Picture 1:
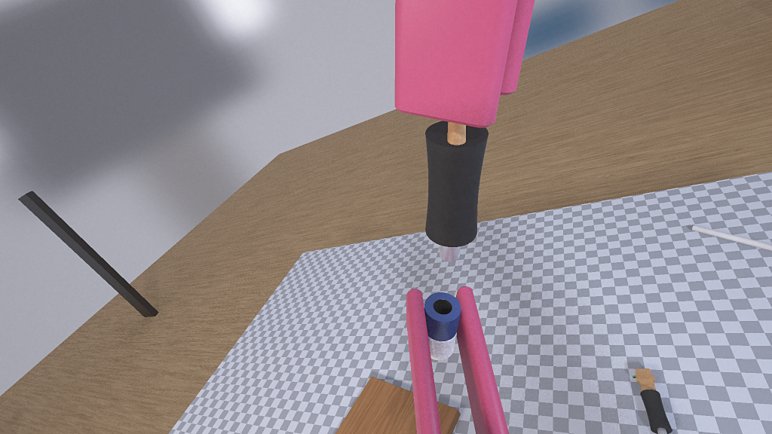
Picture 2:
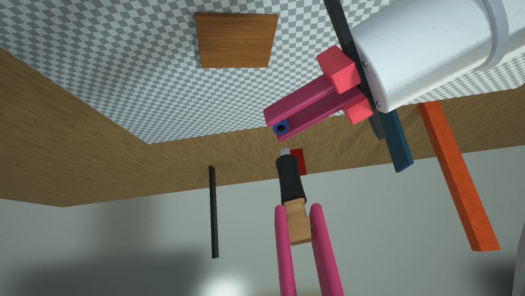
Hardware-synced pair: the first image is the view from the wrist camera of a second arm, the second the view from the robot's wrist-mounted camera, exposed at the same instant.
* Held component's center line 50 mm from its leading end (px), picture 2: [297, 219]
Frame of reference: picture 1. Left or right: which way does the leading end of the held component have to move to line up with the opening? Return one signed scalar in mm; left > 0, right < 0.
0
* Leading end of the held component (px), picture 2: [284, 150]
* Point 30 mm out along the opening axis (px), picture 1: [451, 240]
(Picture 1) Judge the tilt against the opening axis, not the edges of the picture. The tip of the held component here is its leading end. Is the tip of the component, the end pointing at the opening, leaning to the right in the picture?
Yes
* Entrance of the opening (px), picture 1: [442, 306]
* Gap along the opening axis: 24 mm
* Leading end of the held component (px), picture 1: [449, 255]
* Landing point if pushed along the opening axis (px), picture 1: [442, 306]
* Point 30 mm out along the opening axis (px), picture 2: [285, 156]
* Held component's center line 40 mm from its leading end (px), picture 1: [456, 129]
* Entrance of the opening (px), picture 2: [280, 128]
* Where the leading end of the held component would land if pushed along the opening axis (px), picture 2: [281, 128]
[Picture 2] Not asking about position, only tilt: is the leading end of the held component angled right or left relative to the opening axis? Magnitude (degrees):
Left, 1 degree
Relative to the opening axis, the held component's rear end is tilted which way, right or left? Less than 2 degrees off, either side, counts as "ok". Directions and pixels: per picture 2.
ok
